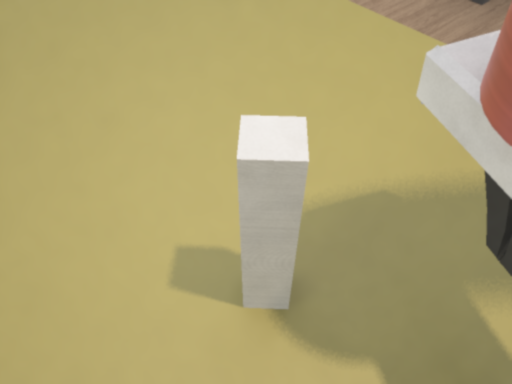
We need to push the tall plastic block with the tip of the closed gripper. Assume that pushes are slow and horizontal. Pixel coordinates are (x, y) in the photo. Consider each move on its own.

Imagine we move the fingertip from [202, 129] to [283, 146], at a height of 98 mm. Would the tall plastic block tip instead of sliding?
Yes.

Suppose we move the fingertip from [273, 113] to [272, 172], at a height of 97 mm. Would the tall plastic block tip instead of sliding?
Yes.
